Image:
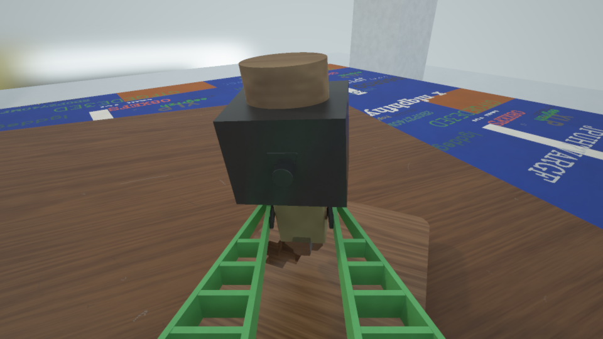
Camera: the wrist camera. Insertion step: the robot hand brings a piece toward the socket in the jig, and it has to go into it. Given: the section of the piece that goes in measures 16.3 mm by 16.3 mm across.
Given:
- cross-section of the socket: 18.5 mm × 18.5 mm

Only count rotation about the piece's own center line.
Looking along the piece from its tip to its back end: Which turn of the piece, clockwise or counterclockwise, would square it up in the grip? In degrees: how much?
9° clockwise
